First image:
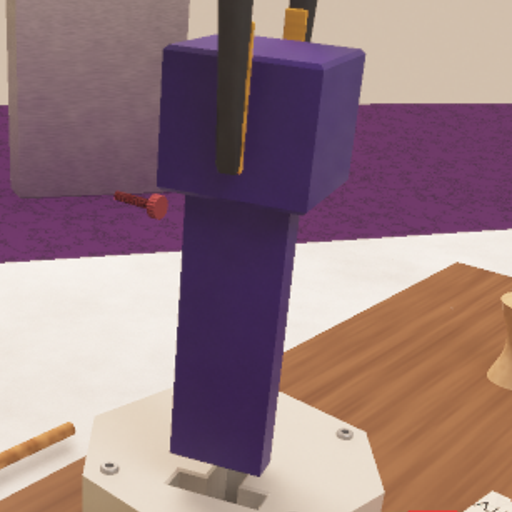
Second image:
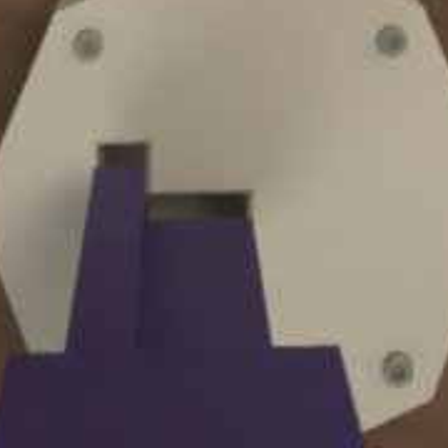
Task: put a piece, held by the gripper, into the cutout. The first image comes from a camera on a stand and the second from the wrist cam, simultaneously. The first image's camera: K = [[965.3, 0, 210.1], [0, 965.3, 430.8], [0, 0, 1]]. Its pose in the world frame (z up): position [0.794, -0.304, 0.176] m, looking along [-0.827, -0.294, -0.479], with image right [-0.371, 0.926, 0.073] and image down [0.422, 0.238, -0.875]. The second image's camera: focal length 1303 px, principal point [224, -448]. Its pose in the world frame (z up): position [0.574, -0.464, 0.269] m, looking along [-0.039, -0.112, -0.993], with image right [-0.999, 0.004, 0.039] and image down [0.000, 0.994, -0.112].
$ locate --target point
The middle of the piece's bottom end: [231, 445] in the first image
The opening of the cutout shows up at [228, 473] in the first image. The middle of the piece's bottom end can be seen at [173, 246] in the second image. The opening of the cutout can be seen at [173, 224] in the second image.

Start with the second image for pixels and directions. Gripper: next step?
It's lined up and straight, so guide it straight in.
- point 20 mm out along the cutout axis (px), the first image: [234, 410]
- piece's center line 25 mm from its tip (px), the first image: [239, 362]
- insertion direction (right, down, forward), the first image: [-0.07, 0.87, 0.48]
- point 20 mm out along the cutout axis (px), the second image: [173, 276]
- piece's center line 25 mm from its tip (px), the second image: [173, 319]
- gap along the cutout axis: 9.0 mm
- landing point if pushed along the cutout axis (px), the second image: [173, 224]
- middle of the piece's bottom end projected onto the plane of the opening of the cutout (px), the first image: [228, 473]
